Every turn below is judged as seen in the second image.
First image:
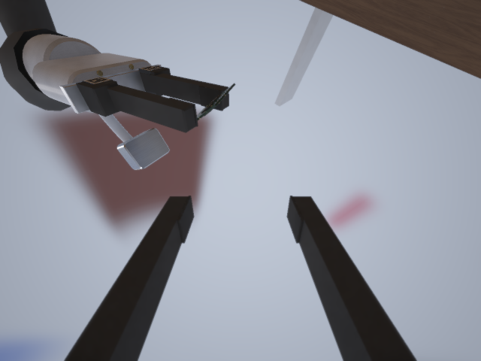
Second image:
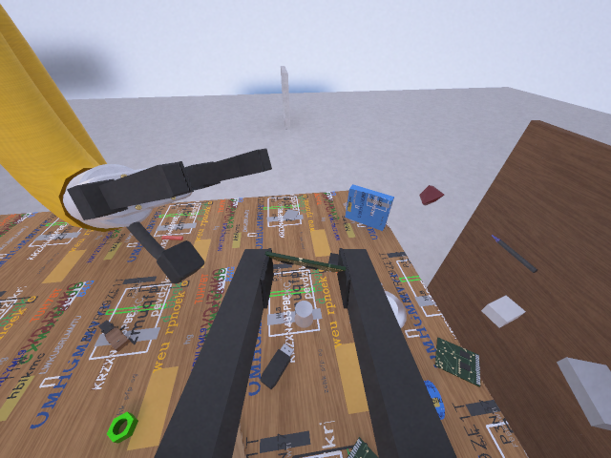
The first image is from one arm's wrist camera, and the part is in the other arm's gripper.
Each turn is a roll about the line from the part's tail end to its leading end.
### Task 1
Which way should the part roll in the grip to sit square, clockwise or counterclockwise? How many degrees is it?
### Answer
Counterclockwise, 11.2°
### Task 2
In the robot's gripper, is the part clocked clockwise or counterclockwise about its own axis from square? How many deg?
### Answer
Clockwise, 11.2°
